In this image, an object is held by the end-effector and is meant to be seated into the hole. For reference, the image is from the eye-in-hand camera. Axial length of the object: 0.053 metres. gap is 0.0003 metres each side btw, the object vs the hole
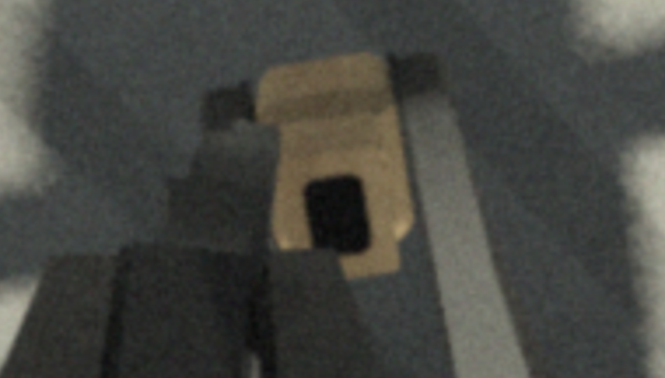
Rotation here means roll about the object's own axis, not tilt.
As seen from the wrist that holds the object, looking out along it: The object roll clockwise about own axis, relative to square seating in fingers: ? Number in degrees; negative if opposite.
8
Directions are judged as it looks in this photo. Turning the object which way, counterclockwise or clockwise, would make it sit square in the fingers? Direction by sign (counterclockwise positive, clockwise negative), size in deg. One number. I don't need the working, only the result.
8
